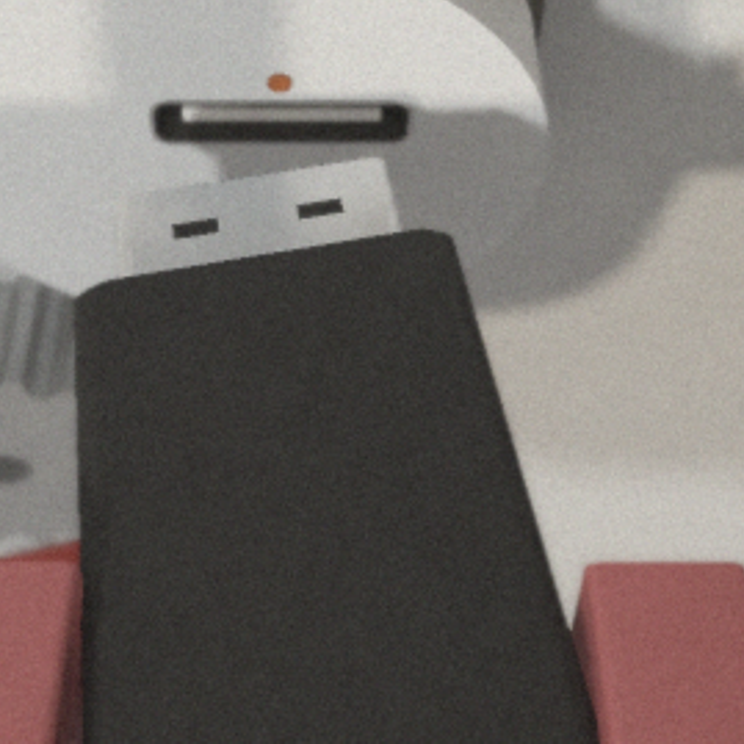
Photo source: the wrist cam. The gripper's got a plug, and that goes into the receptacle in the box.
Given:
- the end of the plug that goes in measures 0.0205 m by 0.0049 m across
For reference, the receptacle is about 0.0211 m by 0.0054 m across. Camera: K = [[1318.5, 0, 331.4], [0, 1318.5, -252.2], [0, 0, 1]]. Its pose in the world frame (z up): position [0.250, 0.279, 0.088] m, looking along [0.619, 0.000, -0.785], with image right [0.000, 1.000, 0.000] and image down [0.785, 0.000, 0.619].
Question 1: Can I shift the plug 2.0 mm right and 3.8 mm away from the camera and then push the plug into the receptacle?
Not yet. Tilt the plug's tail end 10° left and 5° away from the camera, pivoting on its leading end. Then make that move, and push it straight in.
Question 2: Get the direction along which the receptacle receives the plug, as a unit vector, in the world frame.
[0.00, 0.00, -1.00]
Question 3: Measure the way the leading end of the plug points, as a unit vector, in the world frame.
[0.07, -0.18, -0.98]
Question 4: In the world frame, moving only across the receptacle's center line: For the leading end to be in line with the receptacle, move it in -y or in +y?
+y
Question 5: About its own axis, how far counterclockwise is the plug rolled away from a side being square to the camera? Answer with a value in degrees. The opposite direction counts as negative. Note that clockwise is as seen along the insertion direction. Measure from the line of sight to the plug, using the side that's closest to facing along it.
-3
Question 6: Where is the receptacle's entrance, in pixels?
(281,122)
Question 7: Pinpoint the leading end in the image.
(252,194)
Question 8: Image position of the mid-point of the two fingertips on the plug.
(331,614)
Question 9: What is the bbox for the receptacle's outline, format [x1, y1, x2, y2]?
[154, 102, 408, 142]
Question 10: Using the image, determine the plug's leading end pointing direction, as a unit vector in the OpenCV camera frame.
[-0.18, -0.55, 0.81]
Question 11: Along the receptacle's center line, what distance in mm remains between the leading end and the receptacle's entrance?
9.2 mm
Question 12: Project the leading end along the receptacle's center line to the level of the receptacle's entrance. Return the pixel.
(257,93)
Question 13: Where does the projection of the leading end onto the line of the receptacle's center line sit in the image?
(277,223)
